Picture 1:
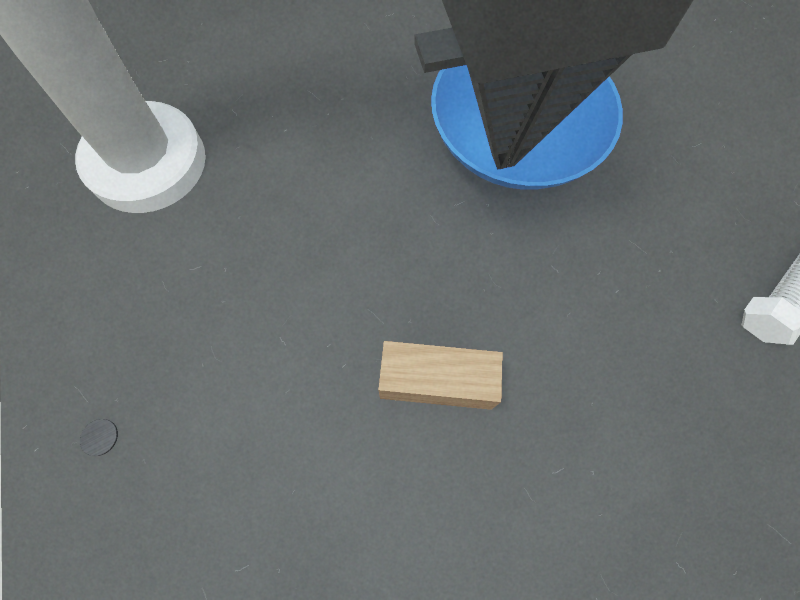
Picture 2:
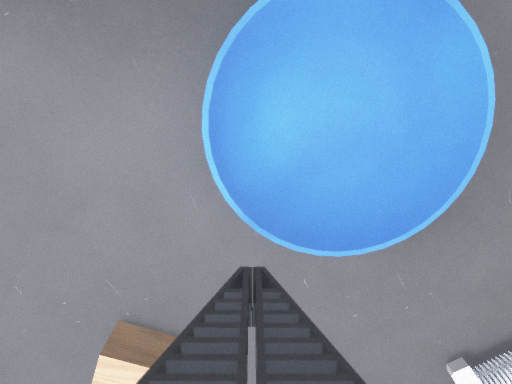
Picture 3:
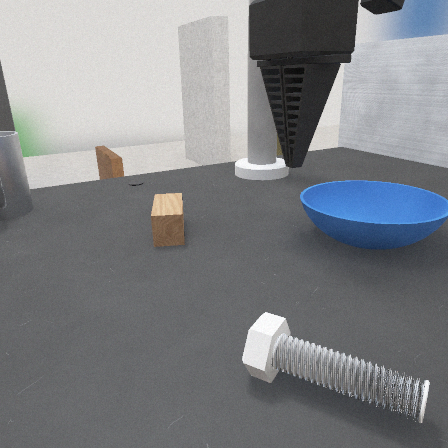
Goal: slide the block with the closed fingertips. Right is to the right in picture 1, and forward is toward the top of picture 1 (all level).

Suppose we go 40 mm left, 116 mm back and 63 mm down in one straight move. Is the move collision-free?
No
